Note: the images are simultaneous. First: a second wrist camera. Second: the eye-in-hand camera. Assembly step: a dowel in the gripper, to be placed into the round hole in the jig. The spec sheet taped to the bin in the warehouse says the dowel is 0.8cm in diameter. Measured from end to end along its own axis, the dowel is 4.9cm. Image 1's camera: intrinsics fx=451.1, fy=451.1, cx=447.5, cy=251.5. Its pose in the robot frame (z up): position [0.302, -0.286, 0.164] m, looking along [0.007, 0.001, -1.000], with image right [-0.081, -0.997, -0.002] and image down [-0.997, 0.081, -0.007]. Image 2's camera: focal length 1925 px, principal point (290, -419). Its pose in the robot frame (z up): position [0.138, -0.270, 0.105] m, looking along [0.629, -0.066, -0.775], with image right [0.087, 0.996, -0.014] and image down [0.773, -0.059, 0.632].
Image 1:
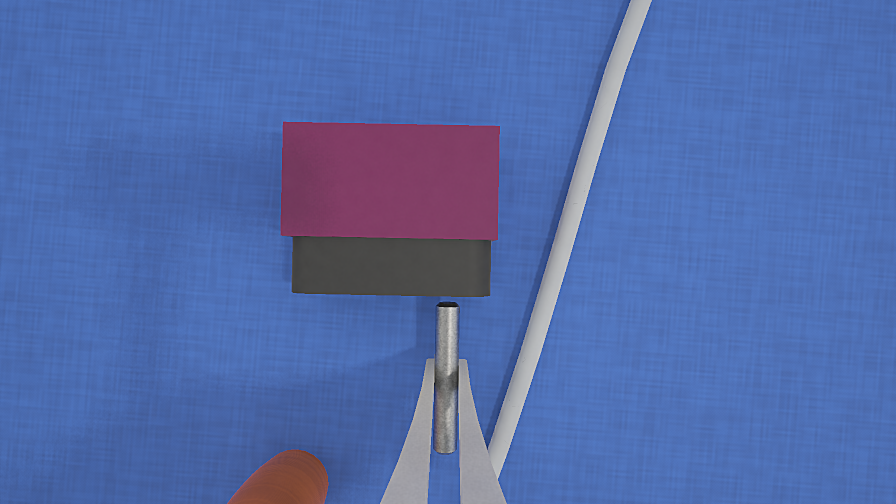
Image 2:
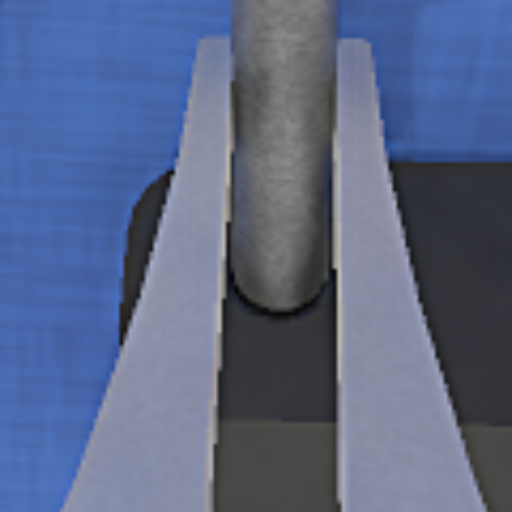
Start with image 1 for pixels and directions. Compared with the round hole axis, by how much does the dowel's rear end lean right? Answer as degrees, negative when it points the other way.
0
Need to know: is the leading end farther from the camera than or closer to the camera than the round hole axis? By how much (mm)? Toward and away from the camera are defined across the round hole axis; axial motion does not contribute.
2.4 mm closer
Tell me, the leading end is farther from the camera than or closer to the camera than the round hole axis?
Closer
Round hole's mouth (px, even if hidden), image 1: (448, 292)
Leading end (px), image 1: (447, 302)
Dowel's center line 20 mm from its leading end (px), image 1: (446, 362)
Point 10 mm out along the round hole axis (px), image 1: (447, 322)
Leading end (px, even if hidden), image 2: (280, 273)
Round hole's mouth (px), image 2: (279, 266)
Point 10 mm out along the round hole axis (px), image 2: (280, 201)
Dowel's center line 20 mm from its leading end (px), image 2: (282, 134)
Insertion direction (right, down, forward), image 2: [-0.01, 0.77, 0.63]
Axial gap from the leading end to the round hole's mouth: 3.0 mm
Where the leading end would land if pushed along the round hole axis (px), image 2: (279, 292)
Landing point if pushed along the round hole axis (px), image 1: (448, 293)
